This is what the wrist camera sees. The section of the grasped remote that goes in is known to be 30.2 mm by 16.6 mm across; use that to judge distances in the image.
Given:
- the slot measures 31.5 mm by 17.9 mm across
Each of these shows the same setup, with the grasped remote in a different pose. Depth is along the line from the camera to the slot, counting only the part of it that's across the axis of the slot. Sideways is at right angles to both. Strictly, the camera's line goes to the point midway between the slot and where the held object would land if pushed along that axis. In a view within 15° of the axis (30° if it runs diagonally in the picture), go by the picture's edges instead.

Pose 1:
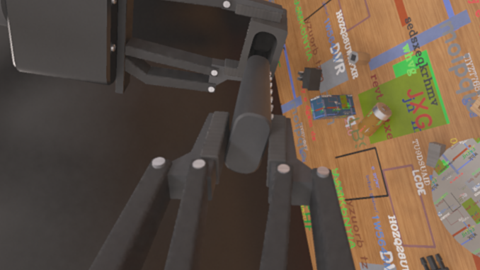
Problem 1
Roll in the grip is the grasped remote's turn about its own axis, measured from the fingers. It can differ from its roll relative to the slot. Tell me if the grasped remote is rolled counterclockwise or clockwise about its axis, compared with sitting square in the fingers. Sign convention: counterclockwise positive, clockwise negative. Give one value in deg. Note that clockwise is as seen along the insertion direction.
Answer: -14
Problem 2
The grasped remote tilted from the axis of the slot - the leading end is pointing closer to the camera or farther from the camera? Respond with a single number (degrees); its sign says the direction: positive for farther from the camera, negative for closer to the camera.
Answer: 9
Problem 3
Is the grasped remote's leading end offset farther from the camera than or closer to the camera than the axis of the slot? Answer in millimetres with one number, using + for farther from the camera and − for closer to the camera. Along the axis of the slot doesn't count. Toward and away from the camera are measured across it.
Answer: 13.9
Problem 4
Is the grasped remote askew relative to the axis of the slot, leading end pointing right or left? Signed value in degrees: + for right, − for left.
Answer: -1
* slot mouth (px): x=261, y=52
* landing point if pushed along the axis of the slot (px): x=256, y=68

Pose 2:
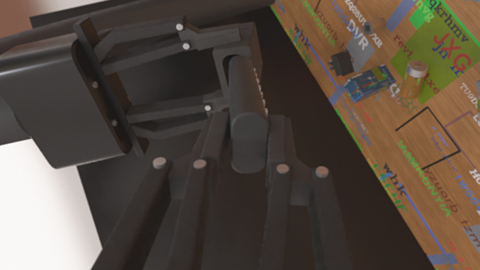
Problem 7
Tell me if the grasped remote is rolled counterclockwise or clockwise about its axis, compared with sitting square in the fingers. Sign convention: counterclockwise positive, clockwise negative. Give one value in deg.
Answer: 1
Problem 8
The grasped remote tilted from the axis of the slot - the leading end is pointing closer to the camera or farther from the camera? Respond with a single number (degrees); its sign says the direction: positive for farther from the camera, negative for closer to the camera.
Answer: 11
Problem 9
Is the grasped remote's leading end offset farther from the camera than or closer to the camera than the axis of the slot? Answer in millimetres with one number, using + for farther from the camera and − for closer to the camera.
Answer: -5.3
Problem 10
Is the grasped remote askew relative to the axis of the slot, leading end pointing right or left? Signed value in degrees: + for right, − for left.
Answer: -6
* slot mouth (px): x=236, y=73
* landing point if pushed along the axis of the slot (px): x=242, y=68

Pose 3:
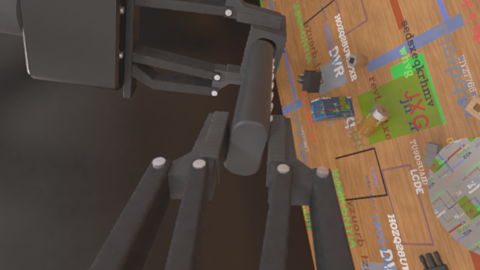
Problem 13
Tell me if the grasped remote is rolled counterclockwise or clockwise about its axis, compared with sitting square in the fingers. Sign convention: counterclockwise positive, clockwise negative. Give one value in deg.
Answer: -12
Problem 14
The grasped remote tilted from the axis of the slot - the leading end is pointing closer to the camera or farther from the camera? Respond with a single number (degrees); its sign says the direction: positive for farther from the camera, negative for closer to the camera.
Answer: 1
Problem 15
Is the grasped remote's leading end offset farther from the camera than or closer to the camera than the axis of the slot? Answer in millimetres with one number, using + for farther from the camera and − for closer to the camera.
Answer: -6.6
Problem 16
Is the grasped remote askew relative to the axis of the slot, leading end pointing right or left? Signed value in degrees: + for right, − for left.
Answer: 0
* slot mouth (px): x=262, y=57
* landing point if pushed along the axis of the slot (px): x=260, y=49

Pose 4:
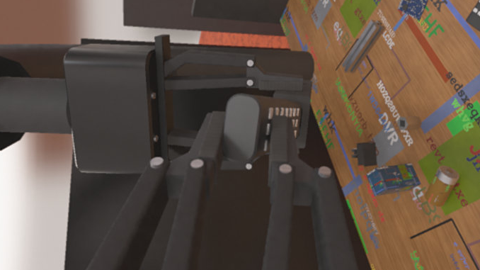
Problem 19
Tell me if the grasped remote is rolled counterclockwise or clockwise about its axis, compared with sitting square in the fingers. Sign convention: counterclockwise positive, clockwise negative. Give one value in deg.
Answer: -4
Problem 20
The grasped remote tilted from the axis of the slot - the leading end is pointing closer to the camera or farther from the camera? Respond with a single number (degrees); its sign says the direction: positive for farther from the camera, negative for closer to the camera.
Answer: 14
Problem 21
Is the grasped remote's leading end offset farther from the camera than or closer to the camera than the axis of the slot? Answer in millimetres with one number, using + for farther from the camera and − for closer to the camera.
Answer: -3.5
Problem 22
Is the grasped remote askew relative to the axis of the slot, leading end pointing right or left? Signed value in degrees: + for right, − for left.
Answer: 11
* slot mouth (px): x=289, y=121
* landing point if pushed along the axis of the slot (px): x=290, y=116

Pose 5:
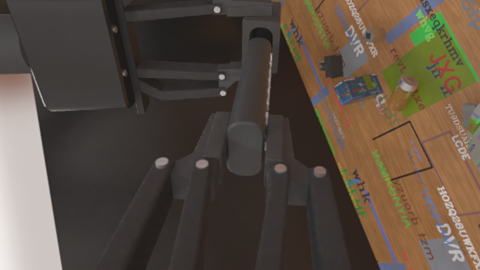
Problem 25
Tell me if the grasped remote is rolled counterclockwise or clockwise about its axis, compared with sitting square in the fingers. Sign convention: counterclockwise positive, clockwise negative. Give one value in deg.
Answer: 0
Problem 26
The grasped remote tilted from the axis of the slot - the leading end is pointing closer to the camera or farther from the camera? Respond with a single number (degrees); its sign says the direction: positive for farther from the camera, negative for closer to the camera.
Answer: 0
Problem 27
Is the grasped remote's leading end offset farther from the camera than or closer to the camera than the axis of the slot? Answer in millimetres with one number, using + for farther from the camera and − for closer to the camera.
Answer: 0.0
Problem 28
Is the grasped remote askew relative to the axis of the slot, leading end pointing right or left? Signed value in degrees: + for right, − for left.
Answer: 0
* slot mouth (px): x=260, y=47
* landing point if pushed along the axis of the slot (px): x=260, y=47

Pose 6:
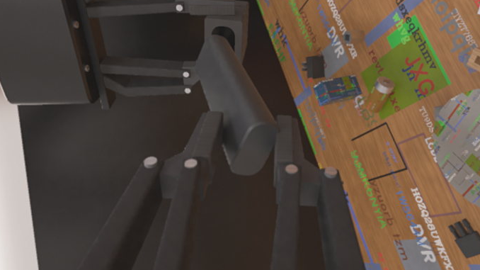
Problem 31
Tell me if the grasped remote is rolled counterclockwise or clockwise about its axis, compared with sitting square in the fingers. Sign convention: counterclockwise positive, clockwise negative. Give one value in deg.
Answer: -24
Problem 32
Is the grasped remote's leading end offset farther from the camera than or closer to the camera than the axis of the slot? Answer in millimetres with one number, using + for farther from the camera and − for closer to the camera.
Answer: -2.6
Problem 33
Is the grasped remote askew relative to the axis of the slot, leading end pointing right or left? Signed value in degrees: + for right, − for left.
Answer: -20
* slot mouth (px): x=223, y=46
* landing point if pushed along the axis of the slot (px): x=218, y=40

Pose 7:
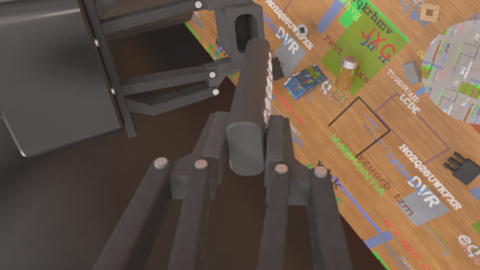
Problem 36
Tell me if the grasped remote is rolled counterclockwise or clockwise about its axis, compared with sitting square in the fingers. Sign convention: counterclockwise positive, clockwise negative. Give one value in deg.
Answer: 7
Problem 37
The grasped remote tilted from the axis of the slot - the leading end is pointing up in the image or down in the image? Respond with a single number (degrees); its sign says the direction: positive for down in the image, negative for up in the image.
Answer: -6
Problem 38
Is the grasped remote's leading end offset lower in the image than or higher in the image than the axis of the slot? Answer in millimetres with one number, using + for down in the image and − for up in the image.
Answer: 10.3
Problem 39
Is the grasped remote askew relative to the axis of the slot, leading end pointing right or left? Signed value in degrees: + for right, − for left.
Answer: 20
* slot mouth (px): x=247, y=34
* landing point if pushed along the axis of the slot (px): x=248, y=47

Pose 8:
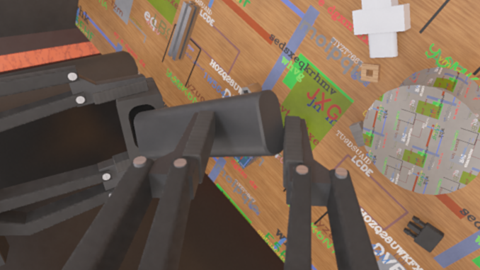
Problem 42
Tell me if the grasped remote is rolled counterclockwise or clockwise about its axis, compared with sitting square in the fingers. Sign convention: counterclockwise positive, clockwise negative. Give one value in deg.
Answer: 21
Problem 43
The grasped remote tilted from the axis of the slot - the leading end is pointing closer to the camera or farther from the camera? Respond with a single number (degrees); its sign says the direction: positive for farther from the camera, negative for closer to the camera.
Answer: 15
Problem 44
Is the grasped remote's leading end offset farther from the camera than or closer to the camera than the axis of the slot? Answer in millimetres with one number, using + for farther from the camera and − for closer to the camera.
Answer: 2.1
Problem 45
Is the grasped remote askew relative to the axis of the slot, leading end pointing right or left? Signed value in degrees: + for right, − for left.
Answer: -30
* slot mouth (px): x=145, y=127
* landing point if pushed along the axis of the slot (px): x=146, y=130
